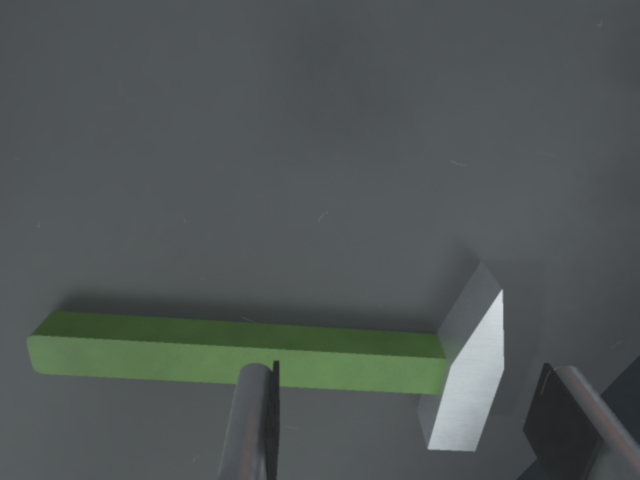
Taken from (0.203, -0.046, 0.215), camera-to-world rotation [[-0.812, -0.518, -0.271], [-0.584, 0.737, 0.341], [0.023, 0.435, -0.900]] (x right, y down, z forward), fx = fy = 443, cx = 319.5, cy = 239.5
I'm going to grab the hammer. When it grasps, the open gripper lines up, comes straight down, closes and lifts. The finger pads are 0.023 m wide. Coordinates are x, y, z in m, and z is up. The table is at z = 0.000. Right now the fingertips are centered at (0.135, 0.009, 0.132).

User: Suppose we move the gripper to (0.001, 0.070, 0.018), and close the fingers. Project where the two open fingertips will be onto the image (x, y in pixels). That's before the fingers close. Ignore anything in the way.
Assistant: (418, 408) and (521, 409)

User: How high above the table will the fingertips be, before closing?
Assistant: 0.018 m

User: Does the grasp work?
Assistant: Yes.

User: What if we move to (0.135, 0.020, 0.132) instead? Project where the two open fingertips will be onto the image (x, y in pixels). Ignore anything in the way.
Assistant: (255, 422) and (500, 423)

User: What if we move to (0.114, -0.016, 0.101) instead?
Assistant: (388, 298) and (593, 301)

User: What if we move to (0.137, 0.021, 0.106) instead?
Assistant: (256, 353) and (459, 355)

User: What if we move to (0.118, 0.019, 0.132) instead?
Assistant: (310, 446) and (544, 447)

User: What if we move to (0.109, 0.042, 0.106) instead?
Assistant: (293, 429) and (477, 430)

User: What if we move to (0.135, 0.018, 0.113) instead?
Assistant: (266, 365) and (479, 367)

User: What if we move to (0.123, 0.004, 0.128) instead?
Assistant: (326, 389) and (566, 391)

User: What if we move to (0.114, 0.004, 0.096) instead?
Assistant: (347, 330) and (537, 333)
